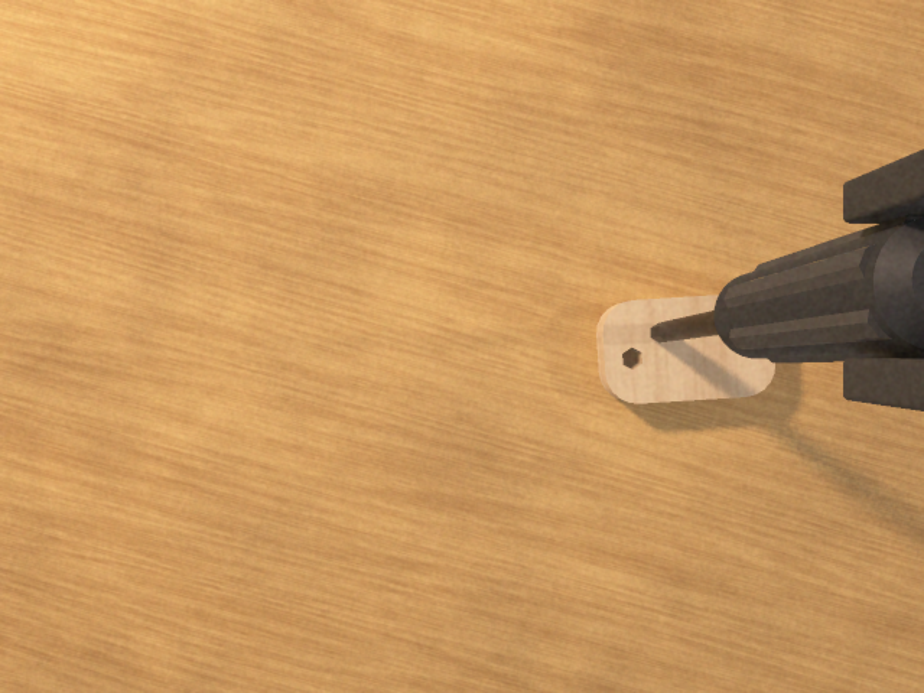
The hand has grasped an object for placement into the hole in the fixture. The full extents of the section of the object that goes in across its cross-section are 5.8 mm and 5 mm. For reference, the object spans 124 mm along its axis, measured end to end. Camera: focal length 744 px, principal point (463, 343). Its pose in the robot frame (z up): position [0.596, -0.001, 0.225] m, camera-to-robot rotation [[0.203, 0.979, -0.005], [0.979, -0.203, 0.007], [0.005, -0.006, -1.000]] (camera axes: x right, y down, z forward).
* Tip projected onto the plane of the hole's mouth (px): (657, 332)
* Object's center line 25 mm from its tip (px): (687, 327)
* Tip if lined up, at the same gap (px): (633, 358)
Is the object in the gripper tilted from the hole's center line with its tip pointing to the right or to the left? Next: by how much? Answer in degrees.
1° left
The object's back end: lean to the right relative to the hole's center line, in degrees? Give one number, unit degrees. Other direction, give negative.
1
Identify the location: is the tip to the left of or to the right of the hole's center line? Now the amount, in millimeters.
7.3 mm right
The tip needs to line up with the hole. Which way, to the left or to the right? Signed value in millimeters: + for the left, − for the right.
7.3
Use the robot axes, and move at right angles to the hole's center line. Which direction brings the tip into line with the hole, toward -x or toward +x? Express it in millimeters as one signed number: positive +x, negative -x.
5.8
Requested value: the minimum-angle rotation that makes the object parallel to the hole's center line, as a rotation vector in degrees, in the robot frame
[2, 1, 0]
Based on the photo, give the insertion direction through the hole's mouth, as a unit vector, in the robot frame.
[0.00, 0.00, -1.00]
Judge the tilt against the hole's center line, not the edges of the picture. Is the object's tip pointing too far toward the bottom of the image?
Yes
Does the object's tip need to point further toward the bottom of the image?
No
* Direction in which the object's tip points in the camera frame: [-0.03, 0.04, 1.00]
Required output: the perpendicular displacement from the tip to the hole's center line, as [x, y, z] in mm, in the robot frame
[5.8, -8.7, 0.0]
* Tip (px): (658, 332)
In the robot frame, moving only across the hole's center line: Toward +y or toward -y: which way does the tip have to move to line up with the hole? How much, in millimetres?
8.7 mm -y
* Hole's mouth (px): (632, 358)
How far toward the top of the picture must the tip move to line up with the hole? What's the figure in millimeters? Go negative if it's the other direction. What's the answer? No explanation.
-7.4
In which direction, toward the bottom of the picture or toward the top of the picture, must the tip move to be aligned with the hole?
Down
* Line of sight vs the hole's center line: 13°
